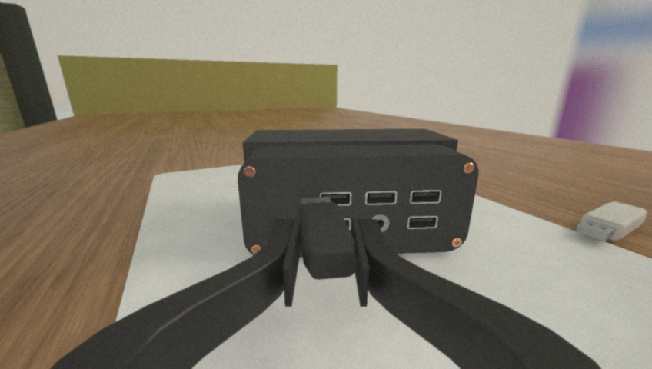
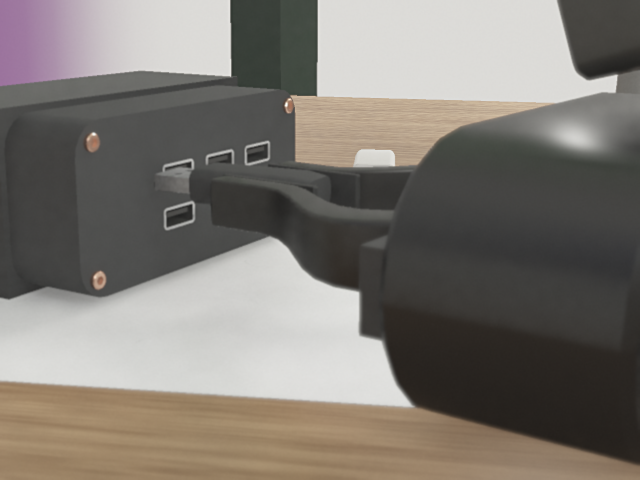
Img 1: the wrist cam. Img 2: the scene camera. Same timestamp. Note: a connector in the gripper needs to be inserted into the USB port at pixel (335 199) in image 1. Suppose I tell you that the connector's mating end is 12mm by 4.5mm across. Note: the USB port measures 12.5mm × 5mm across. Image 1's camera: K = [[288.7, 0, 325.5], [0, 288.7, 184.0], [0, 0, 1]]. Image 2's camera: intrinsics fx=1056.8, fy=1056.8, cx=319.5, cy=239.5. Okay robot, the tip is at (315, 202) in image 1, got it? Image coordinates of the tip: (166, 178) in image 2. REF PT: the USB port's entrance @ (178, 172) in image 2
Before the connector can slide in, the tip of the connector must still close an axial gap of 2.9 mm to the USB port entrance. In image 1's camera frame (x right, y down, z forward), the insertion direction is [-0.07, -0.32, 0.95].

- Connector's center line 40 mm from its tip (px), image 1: (329, 252)
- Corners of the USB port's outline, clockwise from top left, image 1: (321, 194), (350, 193), (349, 204), (321, 204)
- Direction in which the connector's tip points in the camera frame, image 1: [-0.14, -0.31, 0.94]
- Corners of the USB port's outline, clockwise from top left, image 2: (164, 167), (191, 160), (192, 177), (164, 184)
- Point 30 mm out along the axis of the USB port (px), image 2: (267, 183)
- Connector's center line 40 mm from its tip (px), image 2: (296, 191)
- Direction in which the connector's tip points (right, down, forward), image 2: [-0.89, -0.10, 0.44]
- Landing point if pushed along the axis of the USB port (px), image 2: (158, 177)
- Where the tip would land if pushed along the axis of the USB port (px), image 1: (315, 199)
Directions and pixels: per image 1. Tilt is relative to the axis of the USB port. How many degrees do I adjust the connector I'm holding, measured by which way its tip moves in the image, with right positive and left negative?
4°
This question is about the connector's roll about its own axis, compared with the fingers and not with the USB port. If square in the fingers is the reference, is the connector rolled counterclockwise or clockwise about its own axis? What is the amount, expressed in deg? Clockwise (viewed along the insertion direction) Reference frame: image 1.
0 degrees
